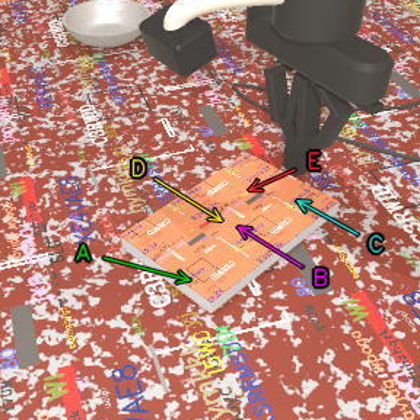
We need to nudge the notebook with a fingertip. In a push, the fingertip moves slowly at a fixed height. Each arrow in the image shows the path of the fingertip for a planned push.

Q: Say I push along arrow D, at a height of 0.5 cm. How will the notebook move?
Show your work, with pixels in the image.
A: The push goes from (154, 178) to (221, 220).
In the image, it goes mostly right.
The center of mass is at (231, 223).
The push's line passes through the center of mass.
Pushing right, through the center of mass, slides it with almost no turn.
Answer: It slides along with almost no turn.
